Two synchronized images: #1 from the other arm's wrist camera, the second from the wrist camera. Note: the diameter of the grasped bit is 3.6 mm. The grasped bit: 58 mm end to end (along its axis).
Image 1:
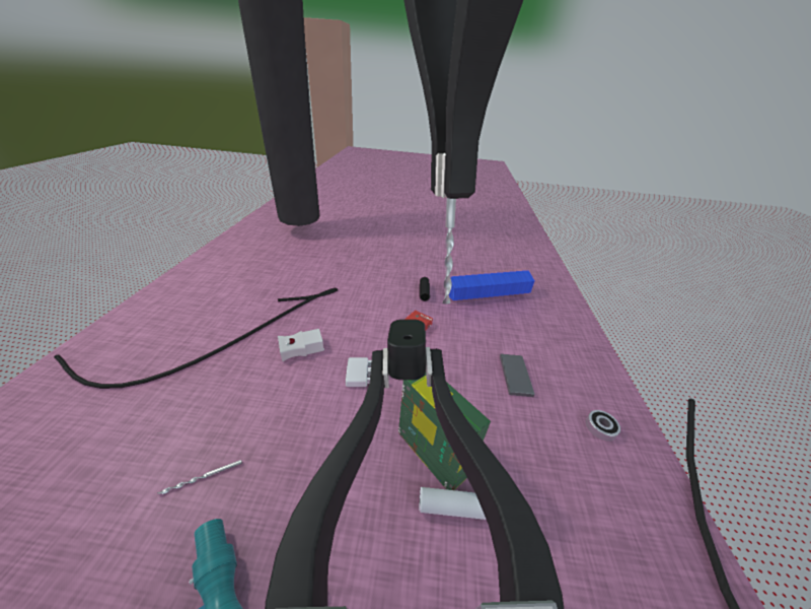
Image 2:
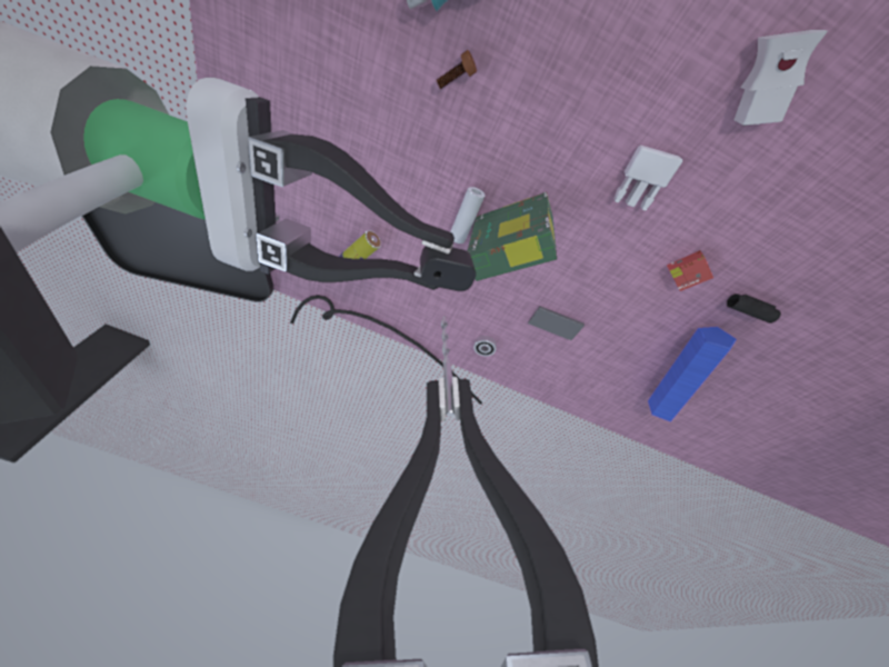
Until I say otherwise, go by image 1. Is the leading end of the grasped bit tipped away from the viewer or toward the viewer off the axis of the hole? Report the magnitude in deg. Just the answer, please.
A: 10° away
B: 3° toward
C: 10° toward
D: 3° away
D
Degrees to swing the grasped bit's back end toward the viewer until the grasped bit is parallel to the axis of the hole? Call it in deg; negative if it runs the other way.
-3
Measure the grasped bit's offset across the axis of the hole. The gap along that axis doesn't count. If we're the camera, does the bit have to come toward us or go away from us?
toward us
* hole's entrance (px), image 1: (407,337)
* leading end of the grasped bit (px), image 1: (446,303)
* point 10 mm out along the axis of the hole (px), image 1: (407,315)
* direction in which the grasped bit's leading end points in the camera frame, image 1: [0.01, 0.91, 0.41]
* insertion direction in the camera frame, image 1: [0.01, 0.93, 0.36]
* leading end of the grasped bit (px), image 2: (444,318)
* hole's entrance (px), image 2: (437,274)
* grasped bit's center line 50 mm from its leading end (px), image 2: (449,397)
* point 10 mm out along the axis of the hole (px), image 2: (439,286)
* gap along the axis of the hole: 1.27 cm
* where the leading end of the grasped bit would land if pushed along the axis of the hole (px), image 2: (442,303)
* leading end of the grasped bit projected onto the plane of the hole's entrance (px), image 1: (445,329)
